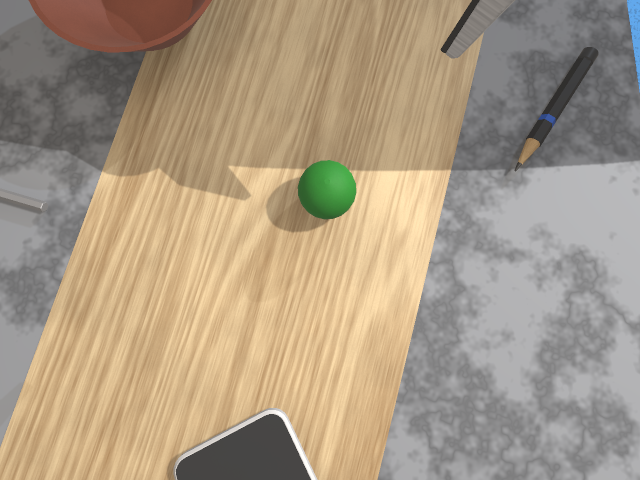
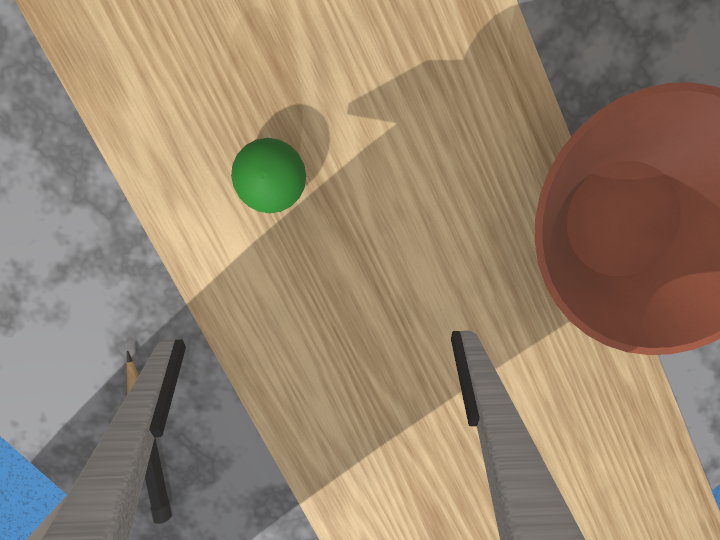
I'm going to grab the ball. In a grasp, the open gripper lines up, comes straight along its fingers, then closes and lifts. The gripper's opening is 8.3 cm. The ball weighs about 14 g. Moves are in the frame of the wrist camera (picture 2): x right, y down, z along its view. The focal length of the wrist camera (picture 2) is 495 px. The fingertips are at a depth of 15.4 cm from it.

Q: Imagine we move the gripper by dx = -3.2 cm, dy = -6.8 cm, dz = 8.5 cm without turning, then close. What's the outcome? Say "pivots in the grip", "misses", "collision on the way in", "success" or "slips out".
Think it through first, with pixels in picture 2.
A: Open fingertips: [181, 175] and [353, 171]
Their height above the table: 1.7 cm
Way in: clear.
The fingers overlap it by 1.9 cm from their tips.
Width at the pads: 3.5 cm
Once gripped, the pads press on it head-on.
Weight: about 14 g
Center of mass: [269, 176]
The pads can hold that.
Answer: success

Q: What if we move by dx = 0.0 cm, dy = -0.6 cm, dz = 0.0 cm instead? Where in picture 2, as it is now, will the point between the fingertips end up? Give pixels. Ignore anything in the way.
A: [318, 319]

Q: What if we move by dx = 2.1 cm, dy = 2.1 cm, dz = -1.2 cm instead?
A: [389, 418]

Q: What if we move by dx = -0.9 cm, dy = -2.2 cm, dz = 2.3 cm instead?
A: [299, 269]

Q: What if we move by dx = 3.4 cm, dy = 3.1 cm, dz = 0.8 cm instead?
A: [425, 428]
